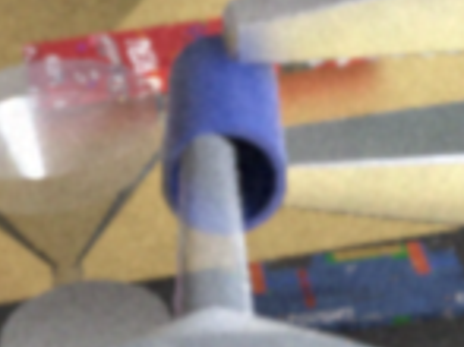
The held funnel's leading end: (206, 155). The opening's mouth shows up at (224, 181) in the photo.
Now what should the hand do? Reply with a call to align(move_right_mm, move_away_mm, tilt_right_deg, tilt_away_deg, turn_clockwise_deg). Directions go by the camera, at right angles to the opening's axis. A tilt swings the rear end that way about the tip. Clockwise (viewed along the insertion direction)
align(2.4, 4.4, -1, -1, 0)
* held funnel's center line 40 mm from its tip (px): (214, 337)
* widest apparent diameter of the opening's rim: 109 px
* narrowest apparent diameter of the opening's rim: 94 px
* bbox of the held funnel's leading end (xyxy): [181, 133, 232, 177]
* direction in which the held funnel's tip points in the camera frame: [-0.07, -0.39, 0.92]
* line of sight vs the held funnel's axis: 31°
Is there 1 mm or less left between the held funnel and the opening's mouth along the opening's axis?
yes
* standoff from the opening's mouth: 0.2 mm
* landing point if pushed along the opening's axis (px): (206, 155)
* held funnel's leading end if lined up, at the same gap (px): (224, 182)
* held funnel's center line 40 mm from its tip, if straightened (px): (205, 333)
